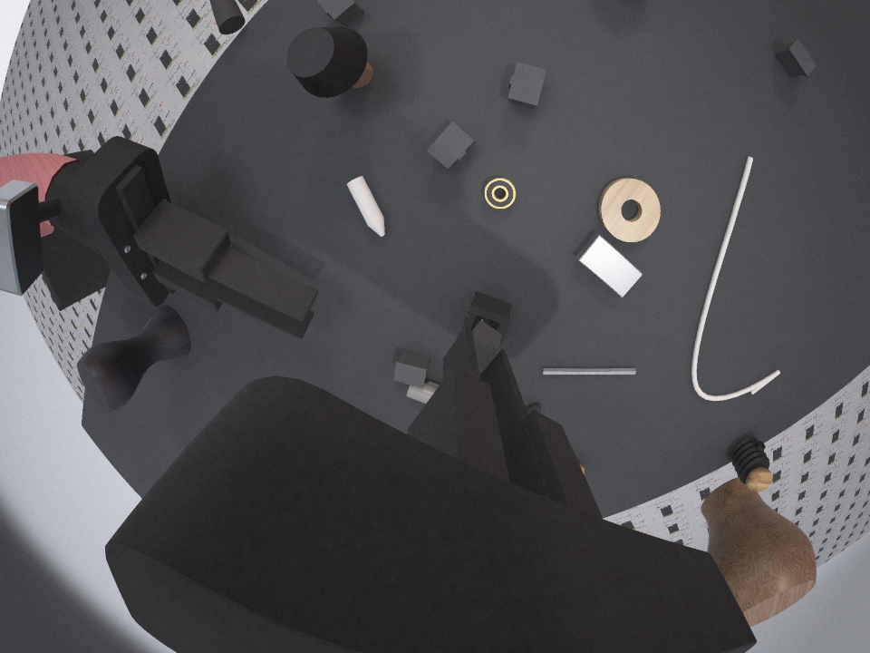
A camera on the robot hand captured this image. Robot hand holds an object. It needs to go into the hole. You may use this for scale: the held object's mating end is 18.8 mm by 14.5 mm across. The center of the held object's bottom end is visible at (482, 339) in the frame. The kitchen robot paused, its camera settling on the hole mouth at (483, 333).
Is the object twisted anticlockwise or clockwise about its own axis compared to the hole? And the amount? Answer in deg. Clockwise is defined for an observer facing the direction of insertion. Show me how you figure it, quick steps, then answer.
Across its leading end, its midline runs from (471, 332) to (492, 347)
Matched to the hole, that would run from (469, 335) to (494, 344)
So it's rolled about 15° clockwise
Answer: clockwise, 15°

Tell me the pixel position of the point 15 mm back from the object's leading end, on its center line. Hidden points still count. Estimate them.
(477, 353)

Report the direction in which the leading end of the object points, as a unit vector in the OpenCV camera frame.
[0.27, -0.41, 0.87]

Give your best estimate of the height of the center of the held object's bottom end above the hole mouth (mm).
12.8 mm

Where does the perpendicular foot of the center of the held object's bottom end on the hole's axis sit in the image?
(480, 344)

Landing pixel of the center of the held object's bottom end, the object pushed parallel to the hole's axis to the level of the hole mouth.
(484, 329)

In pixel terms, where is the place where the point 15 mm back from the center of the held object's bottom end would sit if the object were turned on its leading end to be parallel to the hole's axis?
(479, 353)

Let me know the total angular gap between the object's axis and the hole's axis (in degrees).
4°
